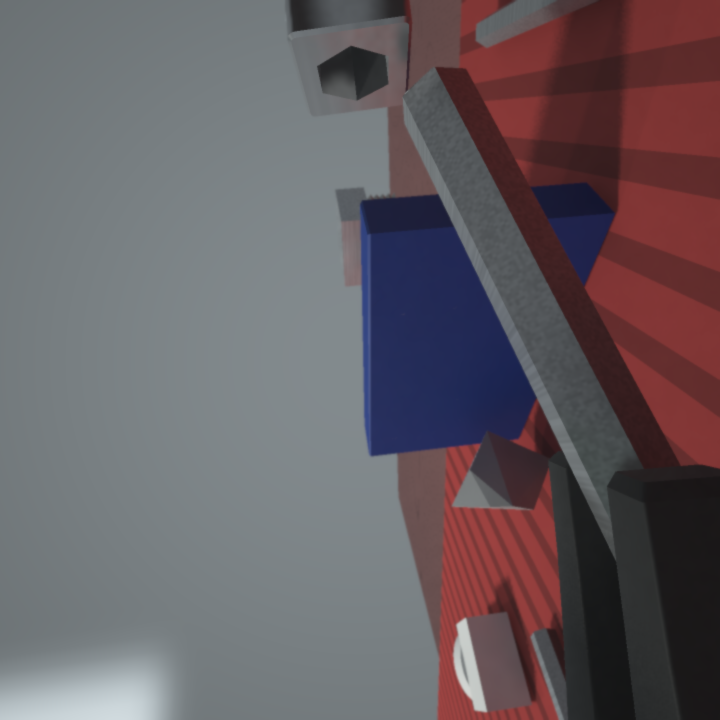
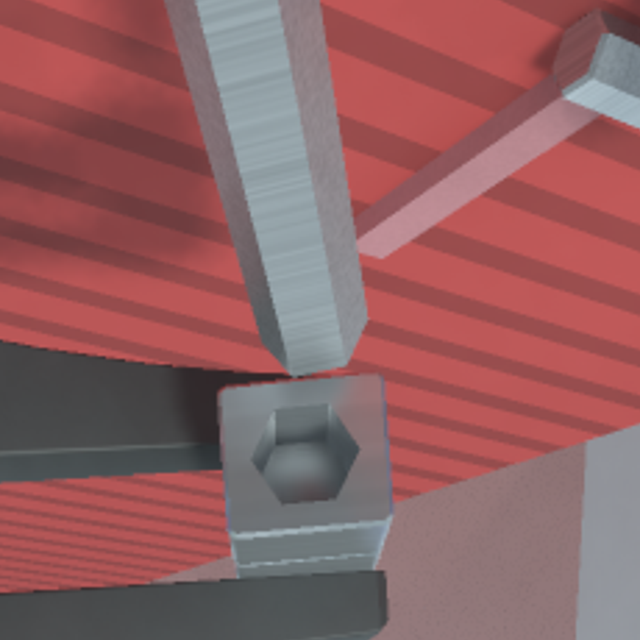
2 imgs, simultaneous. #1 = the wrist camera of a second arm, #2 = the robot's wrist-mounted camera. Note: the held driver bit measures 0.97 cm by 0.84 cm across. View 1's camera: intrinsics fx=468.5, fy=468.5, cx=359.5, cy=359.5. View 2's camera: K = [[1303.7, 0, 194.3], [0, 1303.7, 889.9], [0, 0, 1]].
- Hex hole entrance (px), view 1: (354, 75)
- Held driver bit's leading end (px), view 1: (432, 93)
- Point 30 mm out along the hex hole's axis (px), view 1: (378, 307)
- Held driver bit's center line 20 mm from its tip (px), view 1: (498, 223)
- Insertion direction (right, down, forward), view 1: [-0.10, -0.99, 0.09]
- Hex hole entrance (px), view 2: (305, 454)
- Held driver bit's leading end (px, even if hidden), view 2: (315, 334)
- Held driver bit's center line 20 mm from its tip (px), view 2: (279, 171)
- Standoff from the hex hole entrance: 2.7 mm
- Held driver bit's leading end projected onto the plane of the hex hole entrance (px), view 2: (314, 346)
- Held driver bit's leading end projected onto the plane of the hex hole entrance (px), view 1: (429, 73)
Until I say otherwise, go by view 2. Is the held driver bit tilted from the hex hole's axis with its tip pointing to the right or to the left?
Right
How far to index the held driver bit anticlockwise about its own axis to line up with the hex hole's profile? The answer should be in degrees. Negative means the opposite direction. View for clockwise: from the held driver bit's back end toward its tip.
-3
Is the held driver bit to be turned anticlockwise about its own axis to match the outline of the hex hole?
No
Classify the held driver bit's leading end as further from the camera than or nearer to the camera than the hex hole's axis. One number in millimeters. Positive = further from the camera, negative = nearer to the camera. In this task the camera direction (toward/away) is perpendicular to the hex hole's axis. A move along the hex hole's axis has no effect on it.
9.8
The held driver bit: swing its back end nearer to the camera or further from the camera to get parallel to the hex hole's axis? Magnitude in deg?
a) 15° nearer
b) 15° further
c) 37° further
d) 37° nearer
a
